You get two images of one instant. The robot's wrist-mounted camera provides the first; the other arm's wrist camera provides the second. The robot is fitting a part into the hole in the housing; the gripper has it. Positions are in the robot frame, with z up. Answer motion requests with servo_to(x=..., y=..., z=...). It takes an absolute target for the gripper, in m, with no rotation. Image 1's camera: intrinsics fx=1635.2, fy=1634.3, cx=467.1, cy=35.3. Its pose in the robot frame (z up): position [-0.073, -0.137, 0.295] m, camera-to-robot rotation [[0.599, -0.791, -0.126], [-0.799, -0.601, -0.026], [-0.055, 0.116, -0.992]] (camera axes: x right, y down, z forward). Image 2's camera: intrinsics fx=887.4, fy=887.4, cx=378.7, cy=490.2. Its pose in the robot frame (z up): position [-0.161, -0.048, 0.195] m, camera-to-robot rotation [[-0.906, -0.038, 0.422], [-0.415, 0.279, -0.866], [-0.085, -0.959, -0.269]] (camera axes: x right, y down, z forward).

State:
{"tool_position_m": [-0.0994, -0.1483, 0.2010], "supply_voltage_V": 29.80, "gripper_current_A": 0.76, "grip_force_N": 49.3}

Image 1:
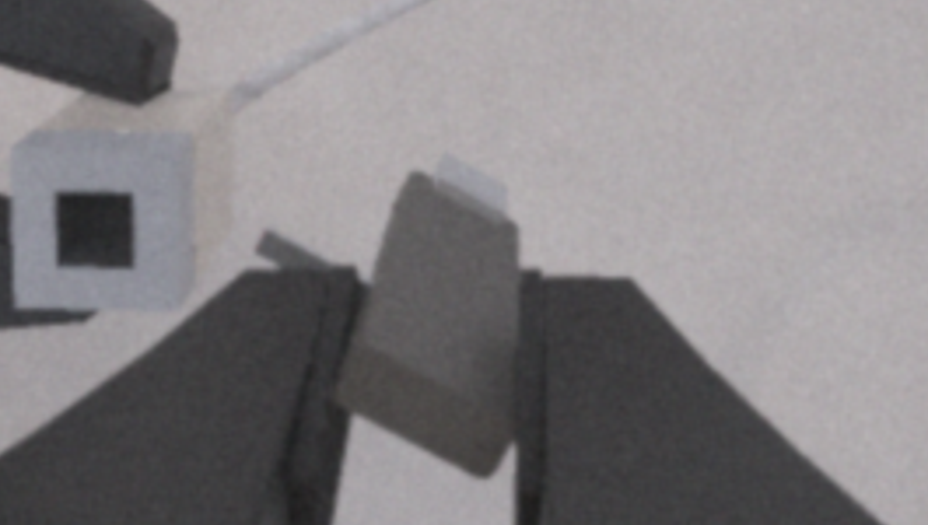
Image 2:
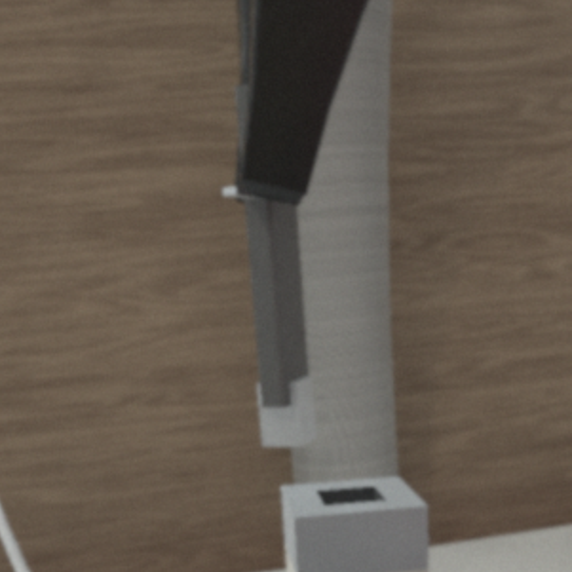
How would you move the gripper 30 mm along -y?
servo_to(x=-0.0994, y=-0.1783, z=0.2010)
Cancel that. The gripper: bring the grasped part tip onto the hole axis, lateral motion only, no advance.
servo_to(x=-0.1191, y=-0.1270, z=0.2012)
